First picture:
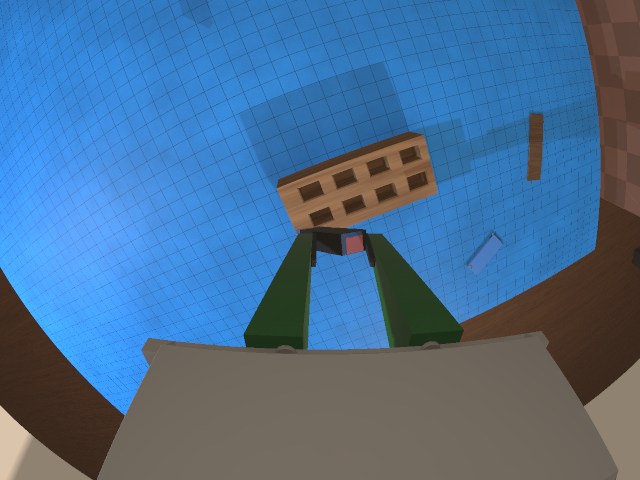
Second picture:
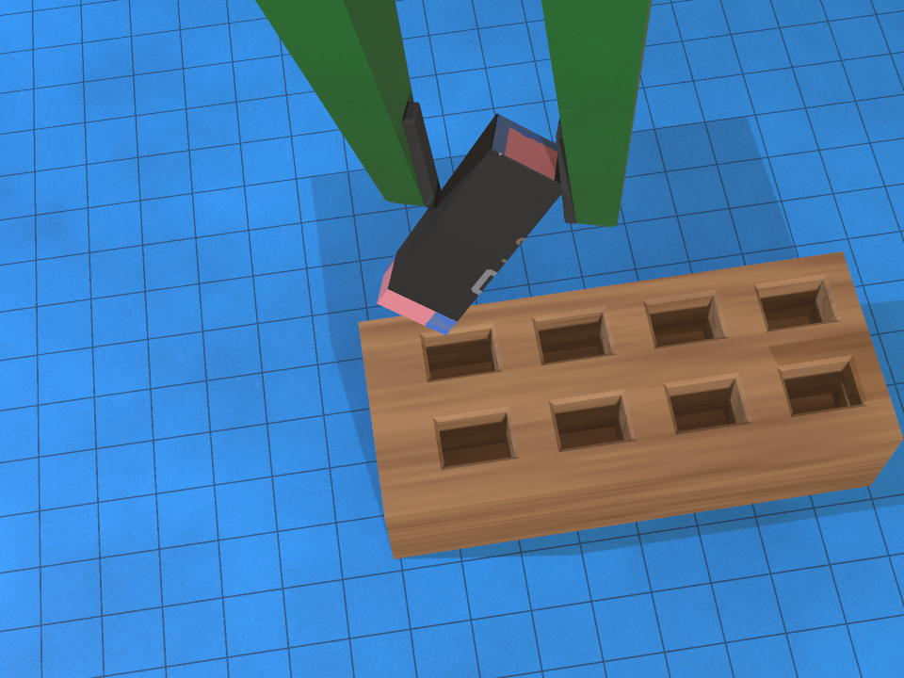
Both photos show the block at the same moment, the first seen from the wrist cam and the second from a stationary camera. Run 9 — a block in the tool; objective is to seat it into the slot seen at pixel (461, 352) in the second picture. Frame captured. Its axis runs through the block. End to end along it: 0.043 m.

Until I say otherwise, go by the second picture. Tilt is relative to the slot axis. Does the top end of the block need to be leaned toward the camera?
Yes
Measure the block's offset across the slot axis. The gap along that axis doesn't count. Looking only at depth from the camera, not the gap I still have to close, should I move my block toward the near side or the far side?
Toward the far side.
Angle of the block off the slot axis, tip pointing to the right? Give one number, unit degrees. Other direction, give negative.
-30
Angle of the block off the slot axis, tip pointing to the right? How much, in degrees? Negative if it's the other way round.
-30
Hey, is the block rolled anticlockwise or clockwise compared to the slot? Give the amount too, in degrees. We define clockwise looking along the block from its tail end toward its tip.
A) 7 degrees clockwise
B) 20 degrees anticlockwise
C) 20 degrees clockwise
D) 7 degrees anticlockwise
C
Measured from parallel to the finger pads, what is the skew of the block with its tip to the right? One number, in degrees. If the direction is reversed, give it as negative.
-31
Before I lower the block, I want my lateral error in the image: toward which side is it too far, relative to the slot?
The left.
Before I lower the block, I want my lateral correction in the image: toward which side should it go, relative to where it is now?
The right.
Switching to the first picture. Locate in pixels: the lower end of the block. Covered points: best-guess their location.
(308, 236)
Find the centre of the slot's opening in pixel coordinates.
(311, 191)
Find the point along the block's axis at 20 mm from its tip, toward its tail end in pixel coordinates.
(326, 238)
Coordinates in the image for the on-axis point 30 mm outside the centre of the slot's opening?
(314, 204)
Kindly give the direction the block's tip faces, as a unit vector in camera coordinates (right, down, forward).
[-0.52, -0.08, 0.85]
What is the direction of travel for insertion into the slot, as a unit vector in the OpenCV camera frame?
[-0.10, -0.42, 0.90]
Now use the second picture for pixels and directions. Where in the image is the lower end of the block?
(415, 301)
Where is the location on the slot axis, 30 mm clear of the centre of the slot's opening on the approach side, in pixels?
(458, 287)
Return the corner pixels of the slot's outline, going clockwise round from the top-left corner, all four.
(424, 336), (491, 326), (499, 368), (430, 378)
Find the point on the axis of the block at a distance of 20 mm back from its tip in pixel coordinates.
(465, 236)
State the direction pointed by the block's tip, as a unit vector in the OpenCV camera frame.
[-0.46, 0.56, 0.69]
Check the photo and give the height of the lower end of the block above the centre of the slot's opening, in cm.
4.7 cm
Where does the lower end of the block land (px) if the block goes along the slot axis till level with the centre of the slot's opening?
(425, 403)
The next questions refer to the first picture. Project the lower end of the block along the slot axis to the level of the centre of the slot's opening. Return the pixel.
(304, 210)
